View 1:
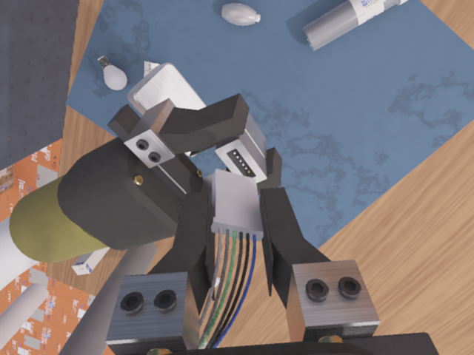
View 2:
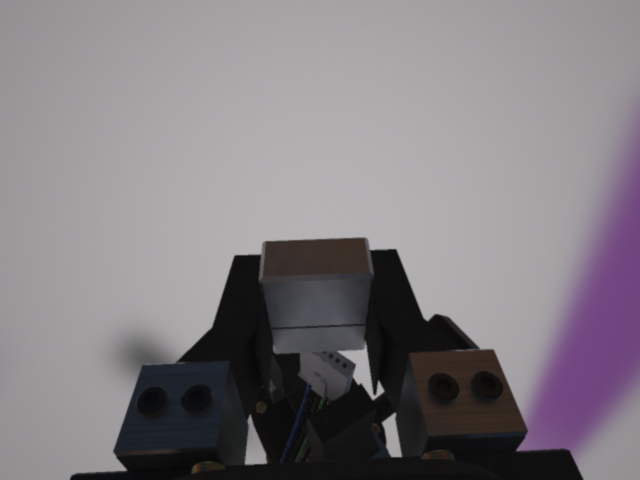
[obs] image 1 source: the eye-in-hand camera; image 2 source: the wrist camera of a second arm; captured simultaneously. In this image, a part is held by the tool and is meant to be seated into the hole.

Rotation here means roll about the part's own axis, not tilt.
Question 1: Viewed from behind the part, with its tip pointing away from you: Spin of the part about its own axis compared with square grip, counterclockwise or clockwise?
Clockwise

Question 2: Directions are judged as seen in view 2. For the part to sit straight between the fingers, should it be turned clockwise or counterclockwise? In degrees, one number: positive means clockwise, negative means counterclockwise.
+23

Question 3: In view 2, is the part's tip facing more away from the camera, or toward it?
Toward
